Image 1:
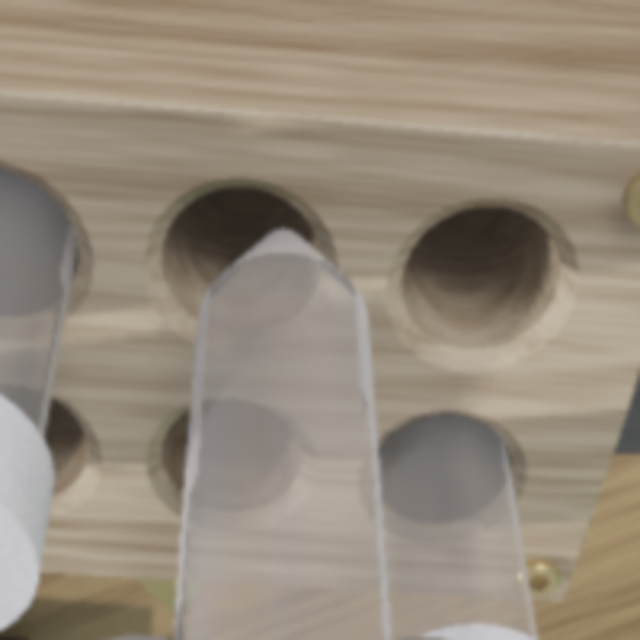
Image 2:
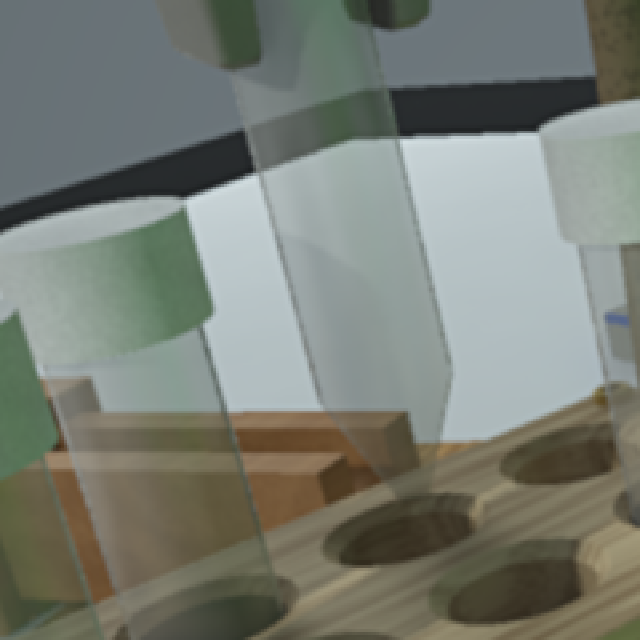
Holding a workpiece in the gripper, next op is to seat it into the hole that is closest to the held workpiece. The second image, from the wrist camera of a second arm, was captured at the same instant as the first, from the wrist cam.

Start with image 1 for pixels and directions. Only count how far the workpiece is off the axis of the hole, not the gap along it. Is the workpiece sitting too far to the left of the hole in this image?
No
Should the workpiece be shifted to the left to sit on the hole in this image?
Yes
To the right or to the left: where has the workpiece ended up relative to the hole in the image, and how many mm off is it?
To the right, 4.8 mm
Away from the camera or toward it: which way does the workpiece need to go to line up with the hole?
away
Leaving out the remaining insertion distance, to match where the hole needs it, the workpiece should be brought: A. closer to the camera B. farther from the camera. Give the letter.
B
